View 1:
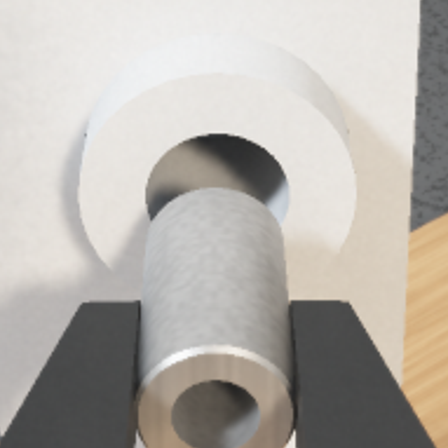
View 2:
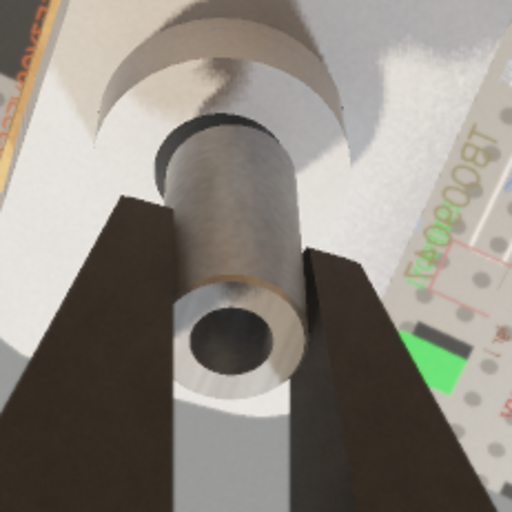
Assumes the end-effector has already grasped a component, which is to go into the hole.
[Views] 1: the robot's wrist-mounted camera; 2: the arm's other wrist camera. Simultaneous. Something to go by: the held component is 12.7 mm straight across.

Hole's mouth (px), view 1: [217, 197]
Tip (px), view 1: [215, 247]
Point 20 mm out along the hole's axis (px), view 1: [218, 330]
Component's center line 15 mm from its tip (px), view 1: [215, 352]
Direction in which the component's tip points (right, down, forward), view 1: [-0.01, -0.36, 0.93]
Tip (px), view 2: [231, 181]
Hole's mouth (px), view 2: [221, 171]
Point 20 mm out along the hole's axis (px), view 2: [219, 302]
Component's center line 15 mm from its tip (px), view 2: [231, 280]
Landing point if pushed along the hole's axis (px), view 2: [230, 153]
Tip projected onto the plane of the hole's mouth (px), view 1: [214, 218]
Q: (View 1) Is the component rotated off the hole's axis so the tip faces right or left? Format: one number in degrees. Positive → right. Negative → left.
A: 0
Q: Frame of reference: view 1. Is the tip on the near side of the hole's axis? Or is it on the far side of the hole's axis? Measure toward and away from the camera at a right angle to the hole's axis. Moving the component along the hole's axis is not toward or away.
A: Far side
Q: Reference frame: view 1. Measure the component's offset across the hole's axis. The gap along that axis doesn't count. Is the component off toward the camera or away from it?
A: away
